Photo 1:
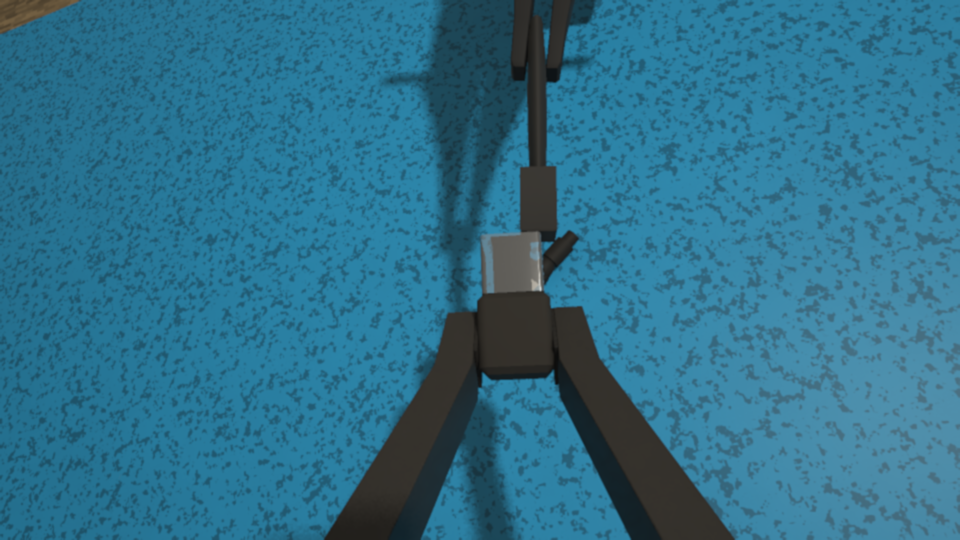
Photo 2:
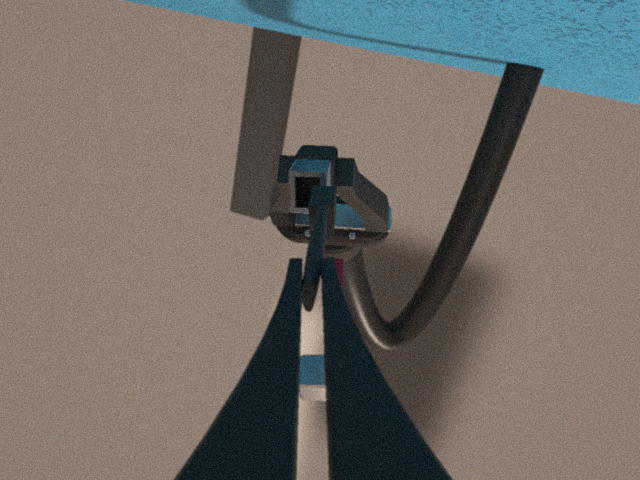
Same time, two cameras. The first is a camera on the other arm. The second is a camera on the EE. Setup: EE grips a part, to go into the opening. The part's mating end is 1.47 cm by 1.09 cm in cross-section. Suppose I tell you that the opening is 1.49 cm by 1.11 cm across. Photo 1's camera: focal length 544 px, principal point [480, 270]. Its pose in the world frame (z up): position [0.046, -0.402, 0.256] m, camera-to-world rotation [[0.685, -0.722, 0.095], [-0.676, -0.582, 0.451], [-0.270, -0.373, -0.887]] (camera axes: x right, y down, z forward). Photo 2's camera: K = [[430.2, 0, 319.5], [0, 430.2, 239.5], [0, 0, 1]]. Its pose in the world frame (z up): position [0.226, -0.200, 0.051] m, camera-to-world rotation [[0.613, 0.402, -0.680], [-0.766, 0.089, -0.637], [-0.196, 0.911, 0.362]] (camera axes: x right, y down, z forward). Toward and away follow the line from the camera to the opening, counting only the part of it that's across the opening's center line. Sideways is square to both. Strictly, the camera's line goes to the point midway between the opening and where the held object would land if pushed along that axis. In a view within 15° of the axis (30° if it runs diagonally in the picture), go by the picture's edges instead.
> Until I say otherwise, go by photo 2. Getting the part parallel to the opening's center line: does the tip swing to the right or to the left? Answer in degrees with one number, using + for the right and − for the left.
4

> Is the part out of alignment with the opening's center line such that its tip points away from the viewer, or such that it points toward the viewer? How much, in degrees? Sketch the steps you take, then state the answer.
Tip at [324, 199]
50 mm back along its center line: [314, 259]
If it were straight, that would be at [307, 249]
The difference has a component of 7.4 px away from the viewer
At about 2.31 px/mm, that's 7.4 / 2.31 = 3.2 mm
Its back end leans asin(3.2 / 50) = 4° that way, so its tip points toward the viewer
Answer: Toward, 4 deg
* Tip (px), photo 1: [538, 236]
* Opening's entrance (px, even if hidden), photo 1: [511, 244]
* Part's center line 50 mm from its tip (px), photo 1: [536, 87]
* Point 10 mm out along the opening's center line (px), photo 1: [509, 214]
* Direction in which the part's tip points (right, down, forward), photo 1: [-0.01, 0.98, -0.19]
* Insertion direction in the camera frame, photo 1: [0.03, 0.96, -0.27]
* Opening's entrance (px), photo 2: [307, 192]
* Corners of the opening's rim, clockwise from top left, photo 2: [295, 177], [319, 178], [318, 208], [296, 206]
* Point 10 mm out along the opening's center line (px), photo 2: [303, 200]
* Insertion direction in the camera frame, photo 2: [0.14, -0.46, 0.88]
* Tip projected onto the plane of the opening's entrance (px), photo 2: [325, 198]
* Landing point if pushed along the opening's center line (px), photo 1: [538, 239]
